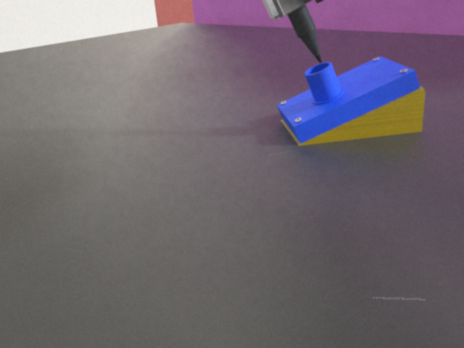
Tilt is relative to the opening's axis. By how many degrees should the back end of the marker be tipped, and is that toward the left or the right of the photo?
4.7°, toward the right.

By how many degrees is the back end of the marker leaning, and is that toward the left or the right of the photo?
4.7°, toward the left.

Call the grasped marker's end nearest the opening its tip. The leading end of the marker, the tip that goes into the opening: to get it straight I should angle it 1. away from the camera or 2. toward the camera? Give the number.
1

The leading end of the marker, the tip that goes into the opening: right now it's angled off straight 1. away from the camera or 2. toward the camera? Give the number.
2

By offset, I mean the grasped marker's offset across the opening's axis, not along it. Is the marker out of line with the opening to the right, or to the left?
right

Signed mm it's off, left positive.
-3.6 mm
